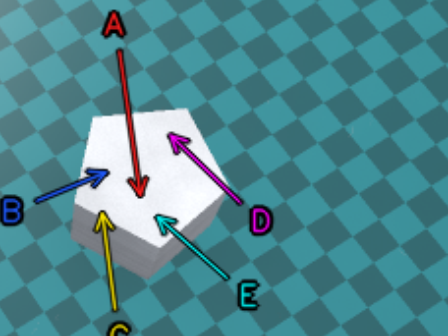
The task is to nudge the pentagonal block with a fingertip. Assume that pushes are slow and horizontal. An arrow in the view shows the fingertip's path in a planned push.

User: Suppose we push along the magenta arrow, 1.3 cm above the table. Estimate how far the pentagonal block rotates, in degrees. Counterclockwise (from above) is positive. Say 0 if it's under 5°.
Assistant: 41
